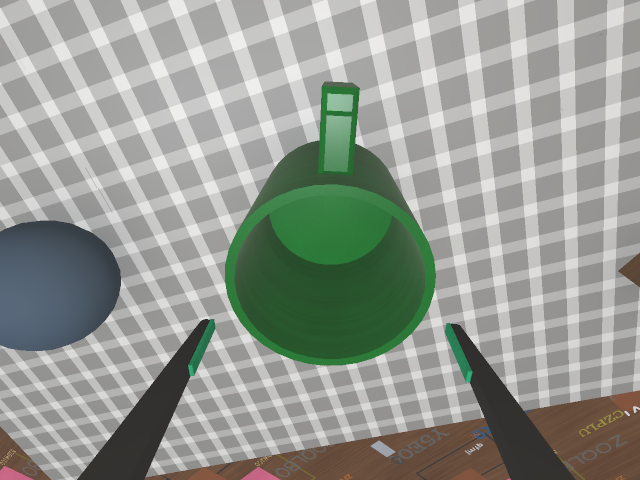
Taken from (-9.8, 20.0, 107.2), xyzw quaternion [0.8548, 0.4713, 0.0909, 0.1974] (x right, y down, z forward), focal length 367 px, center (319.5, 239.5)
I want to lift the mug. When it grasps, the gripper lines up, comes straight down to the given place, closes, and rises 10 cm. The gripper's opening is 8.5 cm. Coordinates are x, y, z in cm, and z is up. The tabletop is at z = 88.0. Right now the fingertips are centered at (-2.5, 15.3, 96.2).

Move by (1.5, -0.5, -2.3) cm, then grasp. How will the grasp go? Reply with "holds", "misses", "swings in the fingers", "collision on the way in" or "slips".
slips

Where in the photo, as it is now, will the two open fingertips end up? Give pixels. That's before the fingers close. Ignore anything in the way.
(243, 318) and (435, 321)

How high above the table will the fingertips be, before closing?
5.9 cm
